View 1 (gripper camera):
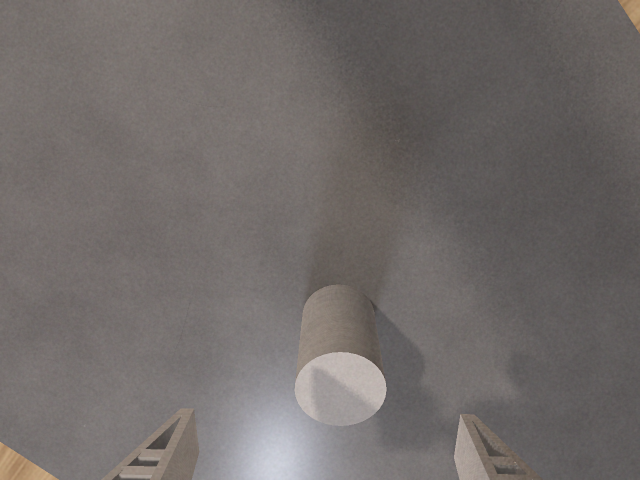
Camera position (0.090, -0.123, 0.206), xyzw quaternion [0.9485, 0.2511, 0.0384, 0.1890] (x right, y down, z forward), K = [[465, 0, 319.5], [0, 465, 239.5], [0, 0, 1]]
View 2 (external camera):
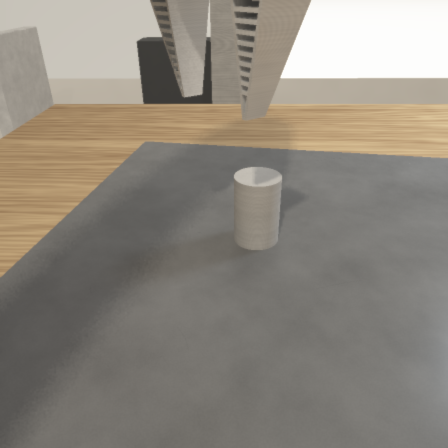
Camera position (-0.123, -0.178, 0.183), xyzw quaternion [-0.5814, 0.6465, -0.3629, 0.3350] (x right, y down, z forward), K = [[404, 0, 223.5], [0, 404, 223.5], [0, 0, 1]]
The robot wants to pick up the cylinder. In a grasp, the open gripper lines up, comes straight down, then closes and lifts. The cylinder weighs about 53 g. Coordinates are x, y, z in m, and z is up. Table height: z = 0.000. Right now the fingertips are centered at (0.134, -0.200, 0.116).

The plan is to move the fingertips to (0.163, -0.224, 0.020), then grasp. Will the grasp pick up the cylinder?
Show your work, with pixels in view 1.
Open fingertips: (289, 335) and (427, 337)
Their height above the table: 0.020 m
Way in: clear.
The fingers overlap it by 0.035 m from their tips.
Width at the pads: 0.036 m
Once gripped, the pads press on it head-on.
Weight: about 53 g
Center of mass: (339, 348), 0.002 m horizontally from the middle of where it's gripped
The pads can hold that.
Answer: Yes.
